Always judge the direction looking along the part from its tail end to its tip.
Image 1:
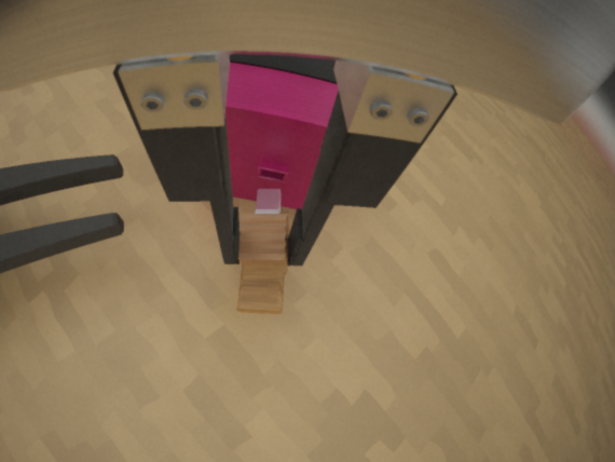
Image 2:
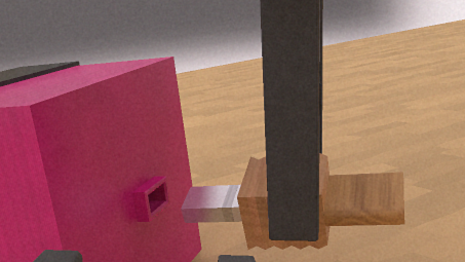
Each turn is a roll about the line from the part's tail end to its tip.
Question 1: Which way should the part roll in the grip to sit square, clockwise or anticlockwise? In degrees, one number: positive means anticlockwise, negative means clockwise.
-10
